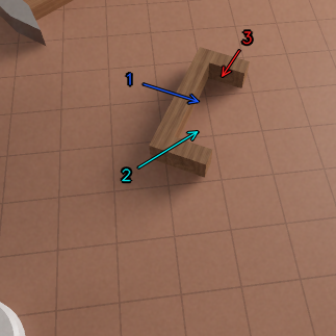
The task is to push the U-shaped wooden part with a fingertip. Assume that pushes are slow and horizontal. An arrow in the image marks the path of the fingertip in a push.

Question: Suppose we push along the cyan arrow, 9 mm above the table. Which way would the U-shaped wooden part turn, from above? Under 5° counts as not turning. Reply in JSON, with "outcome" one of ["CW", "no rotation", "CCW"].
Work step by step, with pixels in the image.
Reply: The push goes from (138, 167) to (197, 131).
In the image, it goes mostly right.
The center of mass is at (193, 105).
The push's line passes below the center of mass.
Pushing right, below the center of mass, turns it counterclockwise.
Answer: {"outcome": "CCW"}
